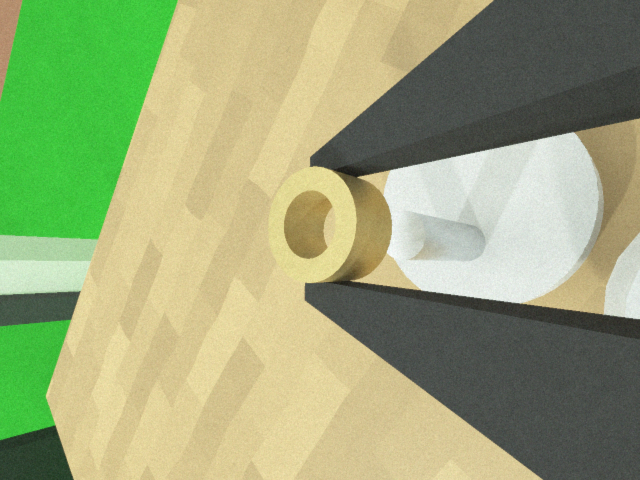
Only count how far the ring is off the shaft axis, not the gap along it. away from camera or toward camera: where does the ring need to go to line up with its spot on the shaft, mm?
toward camera, 1 mm
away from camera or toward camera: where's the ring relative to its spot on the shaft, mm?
away from camera, 1 mm
